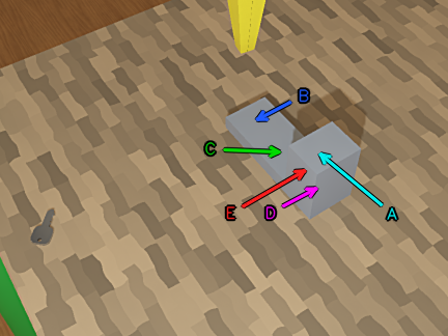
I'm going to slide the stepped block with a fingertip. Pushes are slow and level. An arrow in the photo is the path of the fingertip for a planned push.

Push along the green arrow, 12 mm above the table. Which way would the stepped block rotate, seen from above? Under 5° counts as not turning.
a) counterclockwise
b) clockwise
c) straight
b
